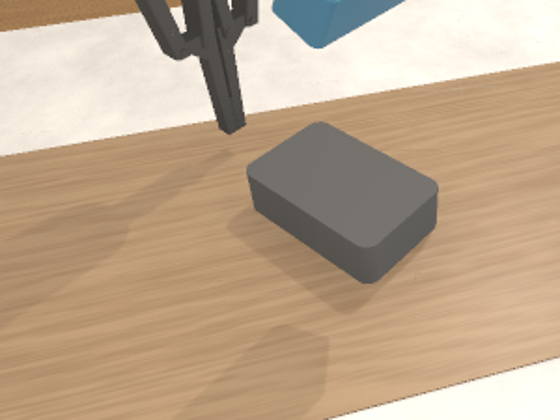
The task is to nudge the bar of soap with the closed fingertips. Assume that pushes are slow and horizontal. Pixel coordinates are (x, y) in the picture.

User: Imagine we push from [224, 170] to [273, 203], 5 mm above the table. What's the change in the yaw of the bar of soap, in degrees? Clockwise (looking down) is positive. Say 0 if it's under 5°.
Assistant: -7
